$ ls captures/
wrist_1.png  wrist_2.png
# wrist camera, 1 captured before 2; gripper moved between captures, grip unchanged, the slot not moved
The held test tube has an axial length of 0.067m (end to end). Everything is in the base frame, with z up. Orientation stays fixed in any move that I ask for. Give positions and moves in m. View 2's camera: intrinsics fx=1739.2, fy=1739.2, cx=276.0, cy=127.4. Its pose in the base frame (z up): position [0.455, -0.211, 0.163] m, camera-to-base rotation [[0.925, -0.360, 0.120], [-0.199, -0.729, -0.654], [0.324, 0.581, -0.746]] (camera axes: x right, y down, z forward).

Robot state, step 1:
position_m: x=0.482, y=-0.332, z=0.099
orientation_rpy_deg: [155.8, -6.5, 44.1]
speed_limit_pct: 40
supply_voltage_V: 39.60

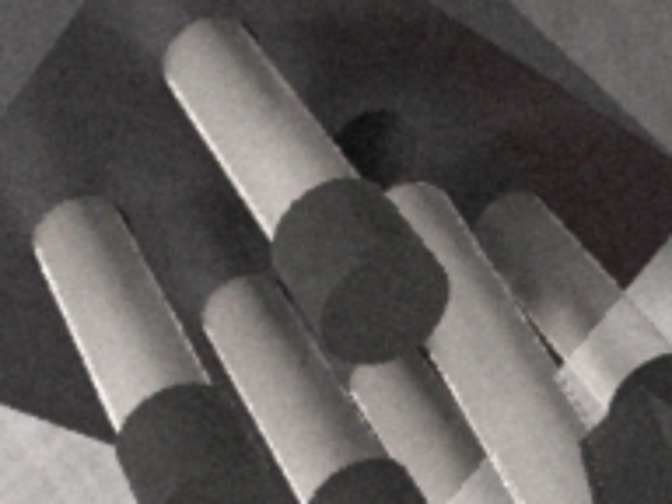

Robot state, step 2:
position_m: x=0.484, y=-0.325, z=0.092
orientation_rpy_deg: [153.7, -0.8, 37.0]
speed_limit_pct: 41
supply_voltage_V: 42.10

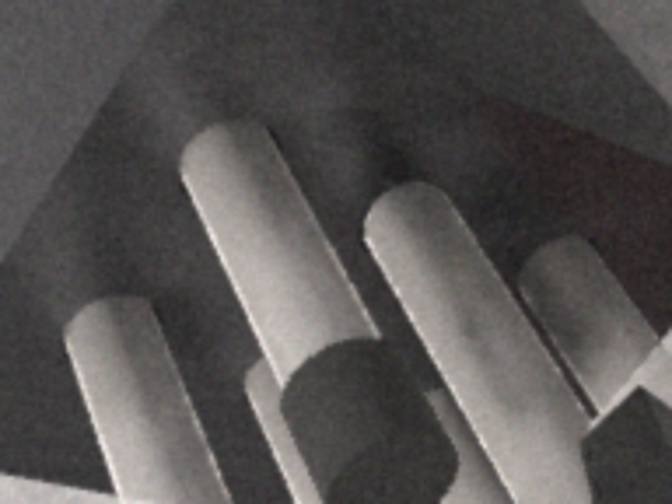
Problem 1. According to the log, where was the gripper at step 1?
x=0.482, y=-0.332, z=0.099

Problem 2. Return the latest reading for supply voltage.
42.10 V

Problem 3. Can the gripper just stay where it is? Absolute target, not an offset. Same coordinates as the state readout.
x=0.484, y=-0.325, z=0.092

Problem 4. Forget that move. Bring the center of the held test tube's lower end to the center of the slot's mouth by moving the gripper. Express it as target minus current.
x=0.000, y=-0.003, z=-0.002
